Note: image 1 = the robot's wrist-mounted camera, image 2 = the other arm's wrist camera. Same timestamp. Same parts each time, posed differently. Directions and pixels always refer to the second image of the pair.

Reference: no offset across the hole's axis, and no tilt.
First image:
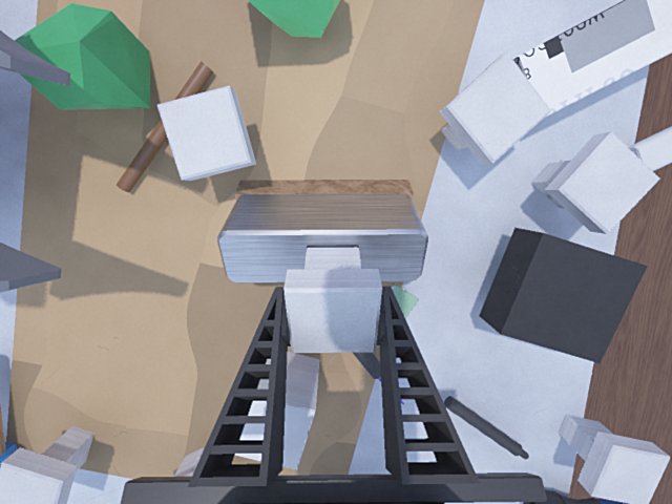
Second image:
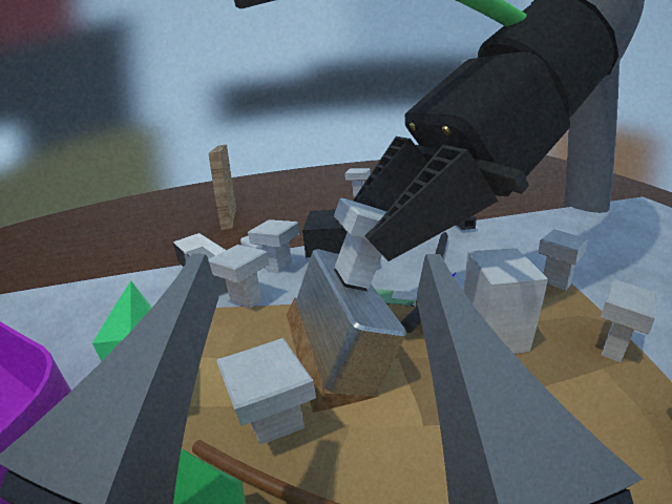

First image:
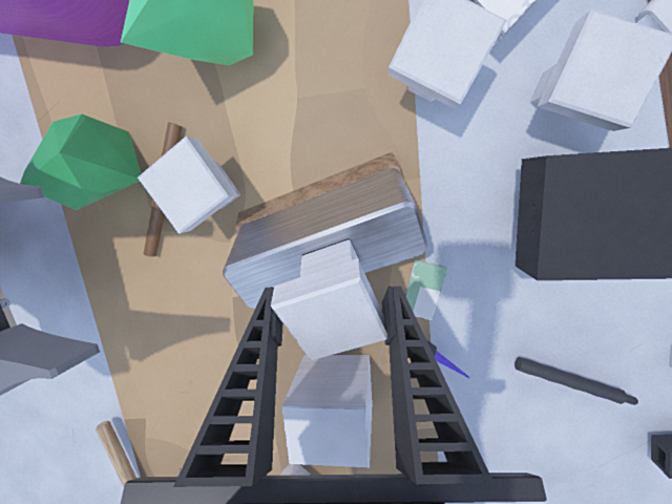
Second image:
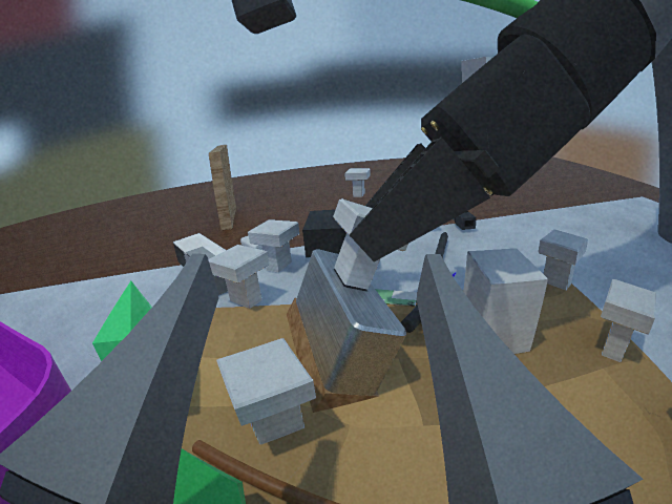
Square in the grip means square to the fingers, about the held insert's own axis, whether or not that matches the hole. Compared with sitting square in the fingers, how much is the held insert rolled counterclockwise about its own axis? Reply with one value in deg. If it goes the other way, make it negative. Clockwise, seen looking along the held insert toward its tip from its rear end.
22
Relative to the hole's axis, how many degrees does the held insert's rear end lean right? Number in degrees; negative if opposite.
0
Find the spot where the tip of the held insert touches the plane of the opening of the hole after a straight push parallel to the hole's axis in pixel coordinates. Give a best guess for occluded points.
[349, 279]
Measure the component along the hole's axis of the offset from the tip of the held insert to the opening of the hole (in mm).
1.2 mm
